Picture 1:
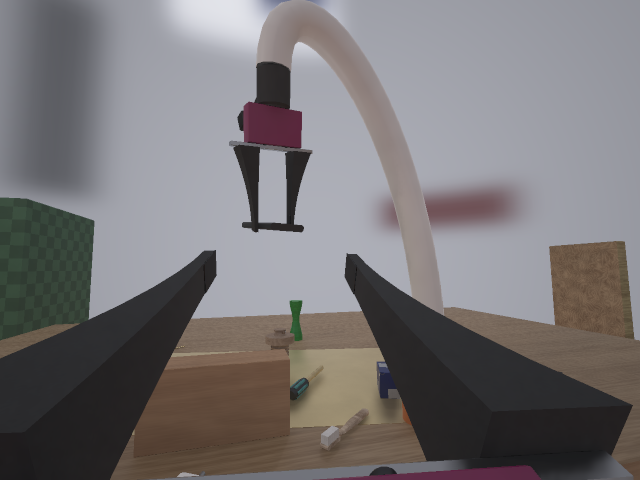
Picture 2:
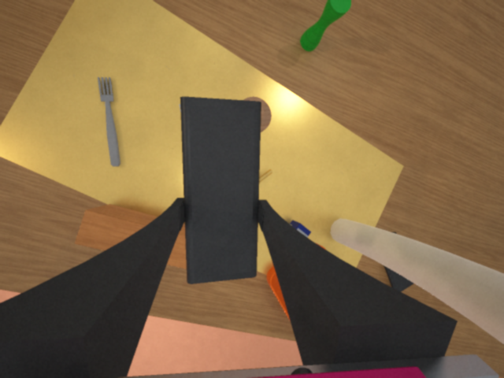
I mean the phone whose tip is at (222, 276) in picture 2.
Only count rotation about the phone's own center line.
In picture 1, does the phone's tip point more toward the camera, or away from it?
toward
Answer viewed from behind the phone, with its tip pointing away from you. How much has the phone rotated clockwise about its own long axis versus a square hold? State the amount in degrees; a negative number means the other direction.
-6.2
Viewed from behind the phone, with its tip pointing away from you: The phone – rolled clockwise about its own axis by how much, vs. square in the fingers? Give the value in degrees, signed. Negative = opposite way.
-6.2
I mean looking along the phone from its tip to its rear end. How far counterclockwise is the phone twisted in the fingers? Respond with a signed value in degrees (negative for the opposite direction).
-6.2
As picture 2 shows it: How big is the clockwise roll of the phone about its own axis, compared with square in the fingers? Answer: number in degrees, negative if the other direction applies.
-6.2
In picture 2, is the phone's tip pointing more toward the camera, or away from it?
away
